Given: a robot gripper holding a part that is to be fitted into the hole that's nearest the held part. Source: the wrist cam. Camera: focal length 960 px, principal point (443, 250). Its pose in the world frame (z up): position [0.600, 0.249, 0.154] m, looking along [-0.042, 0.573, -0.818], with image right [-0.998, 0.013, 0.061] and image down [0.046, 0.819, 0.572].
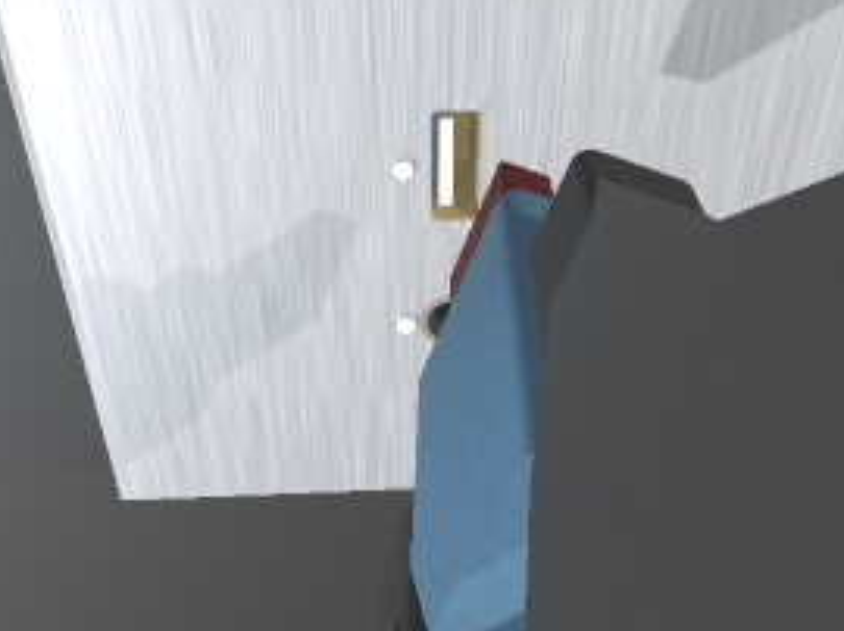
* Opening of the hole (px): (455, 167)
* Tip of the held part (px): (498, 228)
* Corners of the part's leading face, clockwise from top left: (500, 158), (551, 175), (497, 292), (449, 277)
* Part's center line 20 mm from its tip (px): (512, 370)
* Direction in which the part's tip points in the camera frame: [0.00, -0.49, 0.87]
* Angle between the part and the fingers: 0 degrees
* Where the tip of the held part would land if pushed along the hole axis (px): (481, 140)

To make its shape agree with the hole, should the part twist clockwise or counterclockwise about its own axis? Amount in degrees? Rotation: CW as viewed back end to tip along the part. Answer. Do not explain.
20 degrees counterclockwise

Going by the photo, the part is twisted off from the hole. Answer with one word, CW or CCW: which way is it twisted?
CW

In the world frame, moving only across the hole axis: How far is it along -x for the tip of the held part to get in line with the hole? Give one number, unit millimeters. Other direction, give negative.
-2.5

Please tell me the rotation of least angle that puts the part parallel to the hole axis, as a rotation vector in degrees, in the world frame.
[-6, -4, 0]

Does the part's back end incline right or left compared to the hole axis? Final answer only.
Left

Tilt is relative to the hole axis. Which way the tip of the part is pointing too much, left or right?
It points too much to the right.

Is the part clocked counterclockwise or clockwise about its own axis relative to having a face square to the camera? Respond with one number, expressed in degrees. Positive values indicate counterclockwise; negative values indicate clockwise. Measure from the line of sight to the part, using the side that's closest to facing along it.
-27

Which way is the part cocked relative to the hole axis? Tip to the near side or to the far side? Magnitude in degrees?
6 degrees to the far side

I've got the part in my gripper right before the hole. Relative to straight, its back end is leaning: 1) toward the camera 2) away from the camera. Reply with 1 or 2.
1

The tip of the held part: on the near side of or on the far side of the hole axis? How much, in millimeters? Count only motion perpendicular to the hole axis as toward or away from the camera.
2.5 mm to the near side

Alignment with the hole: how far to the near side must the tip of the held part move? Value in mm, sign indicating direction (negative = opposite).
-2.5

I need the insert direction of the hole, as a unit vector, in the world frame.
[0.00, 0.00, -1.00]
